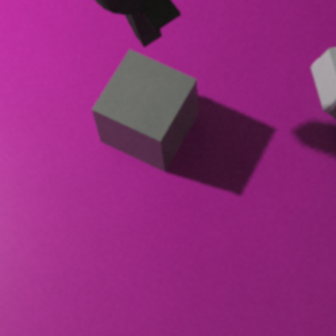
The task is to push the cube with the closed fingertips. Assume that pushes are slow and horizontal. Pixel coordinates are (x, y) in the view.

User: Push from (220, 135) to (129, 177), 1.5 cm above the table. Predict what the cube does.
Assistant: It slides, and turns clockwise by about 30° (seen from above).
